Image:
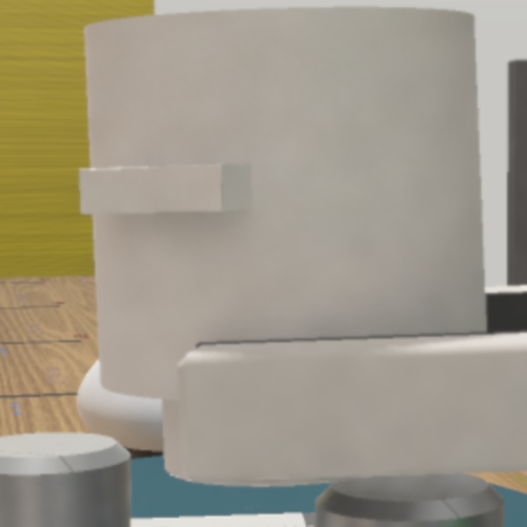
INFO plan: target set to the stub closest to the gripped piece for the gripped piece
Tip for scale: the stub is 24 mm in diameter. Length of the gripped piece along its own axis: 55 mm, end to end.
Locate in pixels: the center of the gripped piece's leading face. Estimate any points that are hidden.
(300,459)
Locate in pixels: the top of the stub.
(410,484)
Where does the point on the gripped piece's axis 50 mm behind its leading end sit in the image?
(283,66)
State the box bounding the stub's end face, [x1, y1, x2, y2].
[331, 469, 488, 501]
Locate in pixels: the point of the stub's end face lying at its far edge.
(407,469)
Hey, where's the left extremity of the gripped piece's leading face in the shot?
(165,466)
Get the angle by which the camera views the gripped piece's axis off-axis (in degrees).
79.8 deg
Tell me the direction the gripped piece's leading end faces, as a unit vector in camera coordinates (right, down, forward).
[0.04, 1.00, 0.02]
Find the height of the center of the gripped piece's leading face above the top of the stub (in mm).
3.0 mm
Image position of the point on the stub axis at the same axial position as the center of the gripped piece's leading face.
(410,460)
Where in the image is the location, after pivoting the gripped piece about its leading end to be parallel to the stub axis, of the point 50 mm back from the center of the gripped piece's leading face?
(300,66)
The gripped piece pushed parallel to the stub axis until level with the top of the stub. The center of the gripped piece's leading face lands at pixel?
(300,483)
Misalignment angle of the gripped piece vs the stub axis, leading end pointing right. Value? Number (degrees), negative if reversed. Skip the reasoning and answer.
2.4
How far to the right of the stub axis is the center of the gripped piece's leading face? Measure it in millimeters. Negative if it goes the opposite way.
-13.9
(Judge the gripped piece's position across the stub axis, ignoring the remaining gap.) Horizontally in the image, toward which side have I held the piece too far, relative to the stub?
The left.
